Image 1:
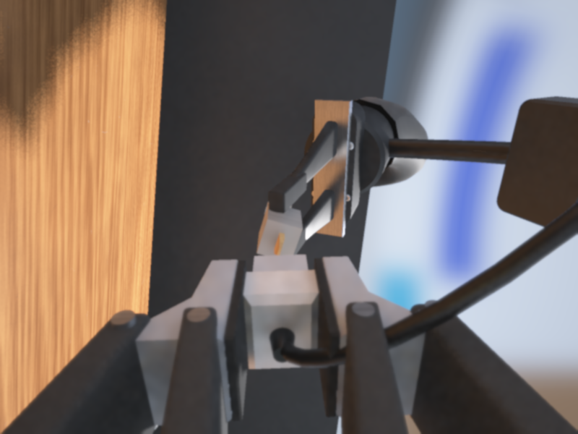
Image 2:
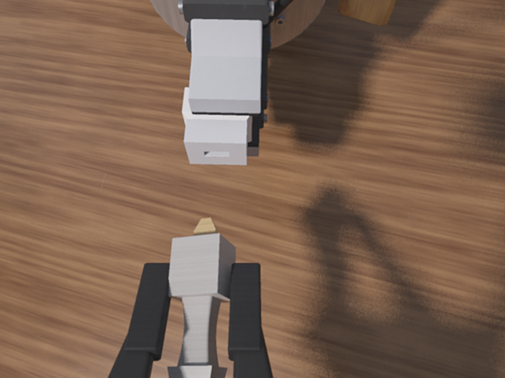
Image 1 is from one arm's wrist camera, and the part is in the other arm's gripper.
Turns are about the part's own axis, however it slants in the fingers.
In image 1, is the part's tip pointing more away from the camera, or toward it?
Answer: Toward
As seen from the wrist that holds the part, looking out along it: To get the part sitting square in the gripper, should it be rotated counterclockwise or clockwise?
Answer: Clockwise
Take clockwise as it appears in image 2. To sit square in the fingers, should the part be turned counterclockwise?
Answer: No
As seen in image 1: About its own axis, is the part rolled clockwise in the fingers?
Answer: Yes
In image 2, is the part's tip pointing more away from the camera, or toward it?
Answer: Away
